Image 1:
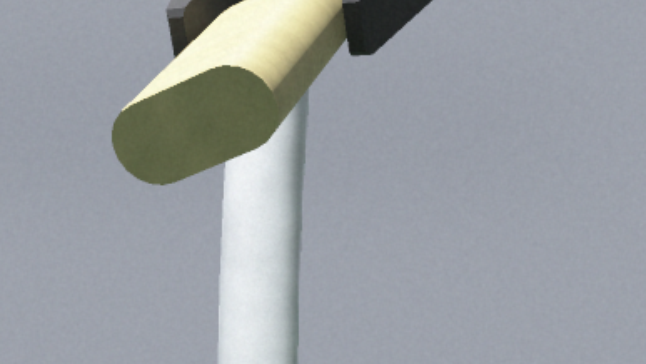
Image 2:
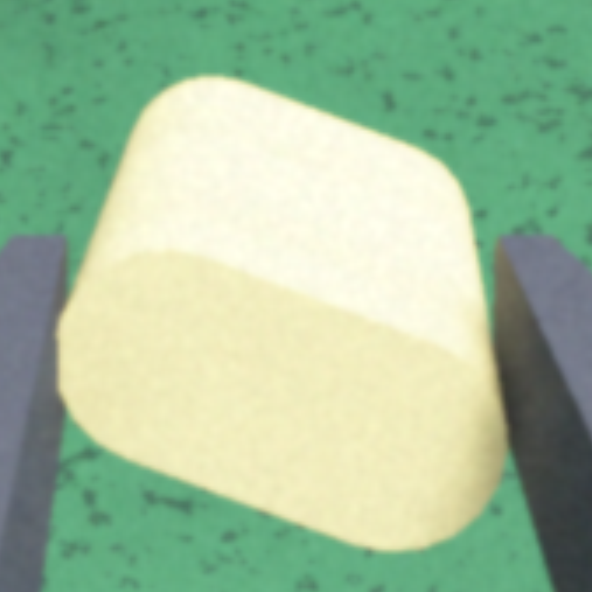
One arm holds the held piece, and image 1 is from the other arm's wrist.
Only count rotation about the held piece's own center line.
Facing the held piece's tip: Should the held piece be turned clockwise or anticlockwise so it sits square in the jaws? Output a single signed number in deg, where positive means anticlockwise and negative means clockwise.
-21

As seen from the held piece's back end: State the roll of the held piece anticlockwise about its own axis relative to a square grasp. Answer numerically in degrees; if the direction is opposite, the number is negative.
-21
